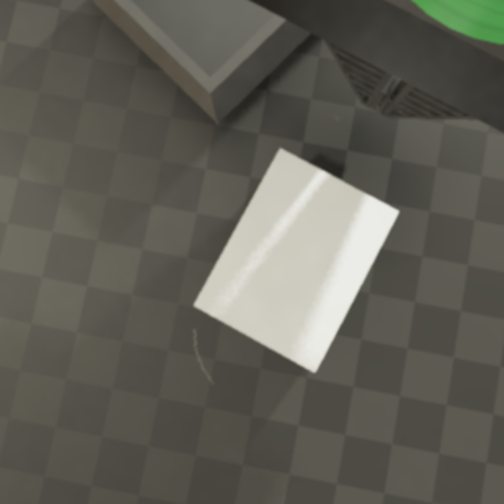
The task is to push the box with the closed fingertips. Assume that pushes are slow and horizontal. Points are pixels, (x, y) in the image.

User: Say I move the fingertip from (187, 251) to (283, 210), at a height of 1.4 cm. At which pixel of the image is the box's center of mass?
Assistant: (295, 259)

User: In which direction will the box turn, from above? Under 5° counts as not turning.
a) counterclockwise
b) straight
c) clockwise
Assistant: c
